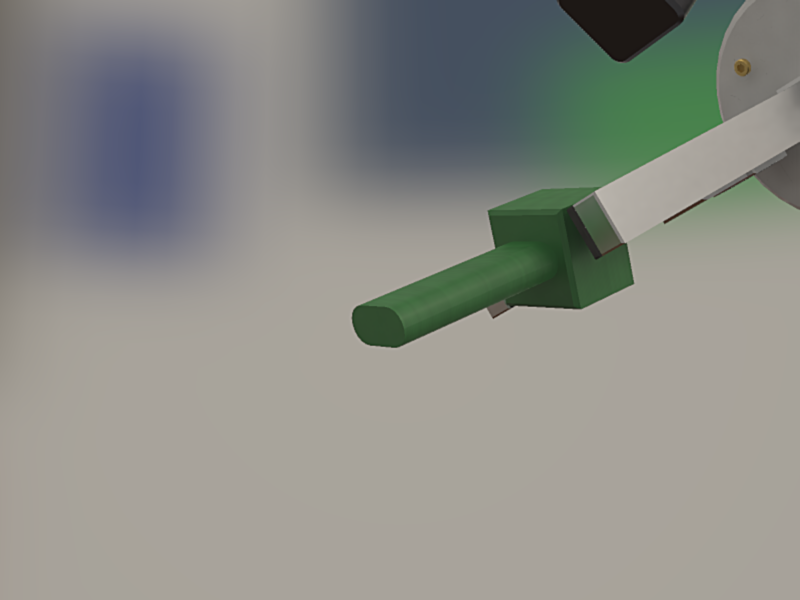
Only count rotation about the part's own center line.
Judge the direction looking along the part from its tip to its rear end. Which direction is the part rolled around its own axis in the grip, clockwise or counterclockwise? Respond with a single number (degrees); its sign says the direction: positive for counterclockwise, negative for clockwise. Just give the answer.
-23
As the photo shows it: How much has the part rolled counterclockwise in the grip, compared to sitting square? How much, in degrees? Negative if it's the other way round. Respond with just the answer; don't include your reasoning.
-23
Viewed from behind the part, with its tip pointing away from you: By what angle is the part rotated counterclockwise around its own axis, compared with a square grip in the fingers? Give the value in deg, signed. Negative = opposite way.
23
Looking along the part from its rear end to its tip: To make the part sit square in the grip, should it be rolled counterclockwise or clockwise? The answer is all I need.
clockwise
